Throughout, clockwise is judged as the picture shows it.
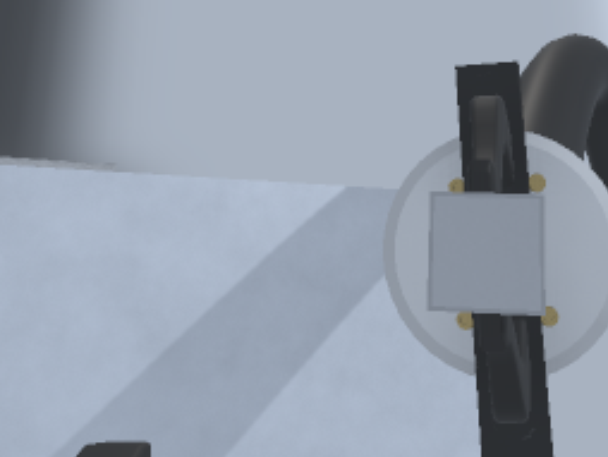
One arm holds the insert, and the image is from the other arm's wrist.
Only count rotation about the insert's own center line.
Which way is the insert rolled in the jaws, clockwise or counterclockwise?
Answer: clockwise

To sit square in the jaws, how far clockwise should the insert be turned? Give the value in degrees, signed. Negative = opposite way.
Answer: -5
